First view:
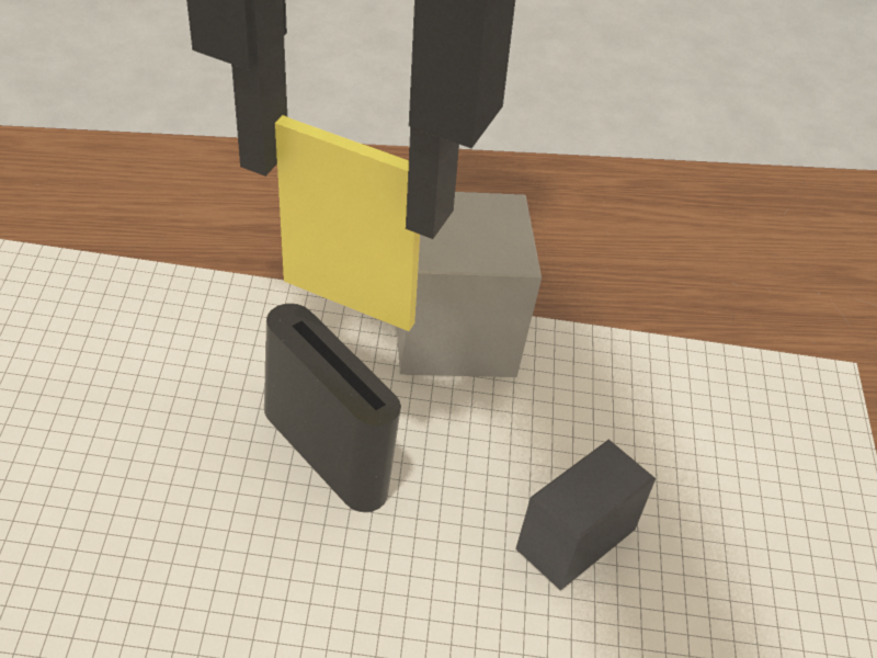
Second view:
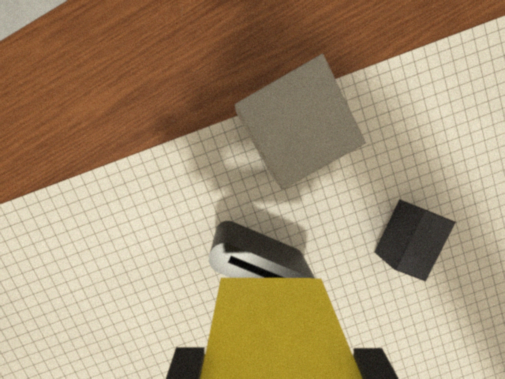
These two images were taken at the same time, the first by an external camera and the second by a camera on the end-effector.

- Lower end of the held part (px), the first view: (348, 302)
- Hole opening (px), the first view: (337, 364)
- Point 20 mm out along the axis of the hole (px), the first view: (341, 325)
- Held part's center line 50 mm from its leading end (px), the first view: (348, 194)
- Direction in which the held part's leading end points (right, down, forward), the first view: [-0.06, 0.67, 0.74]
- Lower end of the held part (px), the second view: (271, 281)
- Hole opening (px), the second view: (269, 275)
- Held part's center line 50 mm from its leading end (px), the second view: (278, 352)
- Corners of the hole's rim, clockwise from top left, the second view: (230, 255), (310, 287), (306, 295), (227, 262)
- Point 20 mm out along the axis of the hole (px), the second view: (272, 291)
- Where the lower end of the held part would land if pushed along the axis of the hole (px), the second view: (267, 263)
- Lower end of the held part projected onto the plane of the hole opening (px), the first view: (344, 350)
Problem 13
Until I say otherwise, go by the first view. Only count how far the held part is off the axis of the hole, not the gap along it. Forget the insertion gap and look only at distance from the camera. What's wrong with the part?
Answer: Too far from the camera.
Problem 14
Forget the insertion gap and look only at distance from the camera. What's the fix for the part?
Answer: Move it toward the camera.
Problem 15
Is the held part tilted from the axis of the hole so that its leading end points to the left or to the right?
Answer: Right
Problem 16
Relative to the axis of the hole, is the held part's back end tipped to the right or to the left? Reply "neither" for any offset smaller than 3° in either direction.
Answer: Left
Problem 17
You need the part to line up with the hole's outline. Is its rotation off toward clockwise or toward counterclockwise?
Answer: It's off toward counterclockwise.
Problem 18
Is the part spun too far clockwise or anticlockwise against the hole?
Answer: anticlockwise
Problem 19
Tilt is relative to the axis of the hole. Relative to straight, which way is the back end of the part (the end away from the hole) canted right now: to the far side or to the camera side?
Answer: Camera side
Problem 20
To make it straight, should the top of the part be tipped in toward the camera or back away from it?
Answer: It should be tipped 2 degrees back away from the camera.
